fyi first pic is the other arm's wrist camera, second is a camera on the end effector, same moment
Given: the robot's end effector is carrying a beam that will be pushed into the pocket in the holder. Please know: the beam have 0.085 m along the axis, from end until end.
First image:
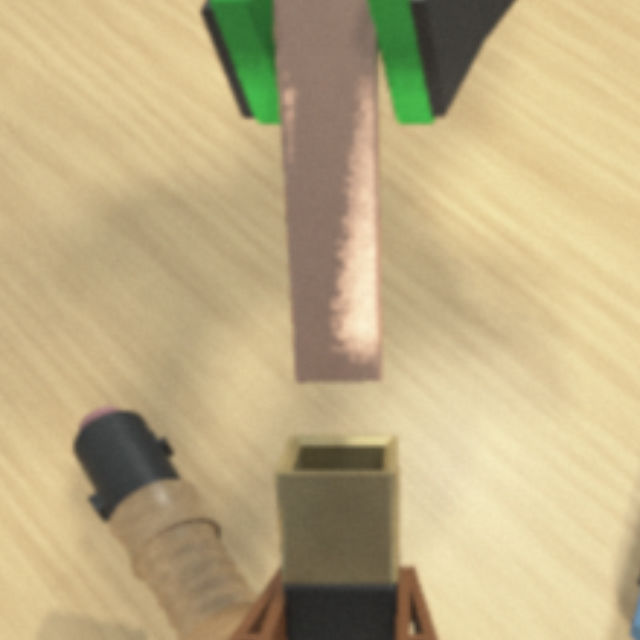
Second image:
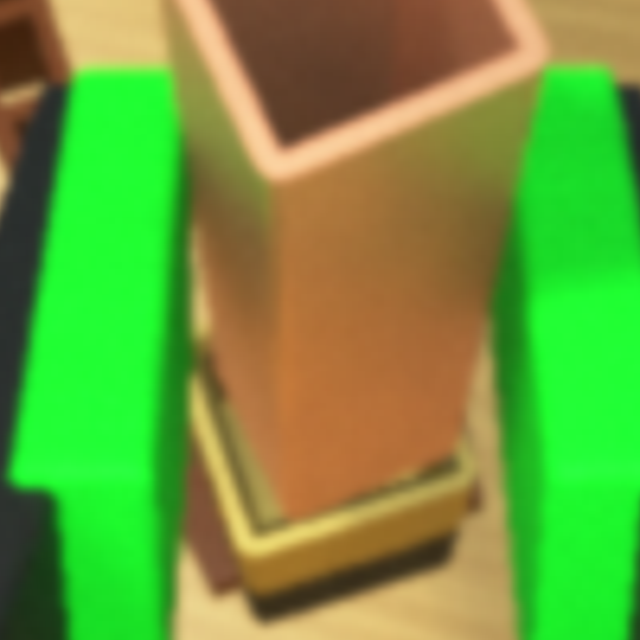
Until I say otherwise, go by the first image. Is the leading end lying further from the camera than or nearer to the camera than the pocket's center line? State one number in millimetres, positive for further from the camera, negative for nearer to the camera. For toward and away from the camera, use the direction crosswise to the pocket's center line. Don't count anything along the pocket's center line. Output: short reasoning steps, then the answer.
The first image: leading end at (338, 371), pocket at (339, 452)
The second image: leading end at (336, 404), pocket at (322, 407)
Let g be the gap along the axis, d the offset away from the first image's camera, and s the offset to the right in the first image
s ≈ 0.3 mm
In the first image it looks 14.4 mm out along the axis: 0.94 g + 0.33 d = 14.4
In the second image it looks 0.2 mm out along the axis: 0.23 g - 0.89 d - 0.4 s = 0.2
Solving: g = 14.2 mm, d = 3.3 mm
=> 3.3
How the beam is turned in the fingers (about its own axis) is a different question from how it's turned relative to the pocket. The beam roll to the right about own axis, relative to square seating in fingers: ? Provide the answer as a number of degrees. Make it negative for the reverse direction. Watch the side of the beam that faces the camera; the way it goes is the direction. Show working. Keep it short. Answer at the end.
Across its leading end, its midline runs from (295, 372) to (380, 370)
Square in the fingers, that would run from (300, 368) to (378, 374)
So it's rolled about 24° to the right
=> 24
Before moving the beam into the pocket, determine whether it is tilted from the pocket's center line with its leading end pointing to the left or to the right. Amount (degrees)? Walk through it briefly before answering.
Leading end at (338, 371)
50 mm back along its center line: (326, 52)
If it were straight, that would be at (326, 52)
The difference has a component of 0.0 px to the left
At about 6.51 px/mm, that's 0.0 / 6.51 = 0.0 mm
Its tail end leans asin(0.0 / 50) = 0° that way
=> 0 deg
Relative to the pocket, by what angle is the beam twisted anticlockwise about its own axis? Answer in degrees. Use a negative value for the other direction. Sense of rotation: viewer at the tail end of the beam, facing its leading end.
6
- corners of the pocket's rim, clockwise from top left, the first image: (300, 438), (385, 438), (382, 468), (289, 468)
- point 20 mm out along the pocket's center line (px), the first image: (335, 342)
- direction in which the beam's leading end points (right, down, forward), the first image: [0.00, 0.91, 0.40]
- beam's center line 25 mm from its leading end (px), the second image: (338, 322)
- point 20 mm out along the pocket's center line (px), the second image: (322, 348)
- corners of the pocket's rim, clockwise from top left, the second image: (202, 351), (380, 294), (443, 463), (262, 522)
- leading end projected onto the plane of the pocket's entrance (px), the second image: (335, 443)
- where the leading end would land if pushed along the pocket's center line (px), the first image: (341, 446)
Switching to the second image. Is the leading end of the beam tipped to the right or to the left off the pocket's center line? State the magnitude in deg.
0 deg
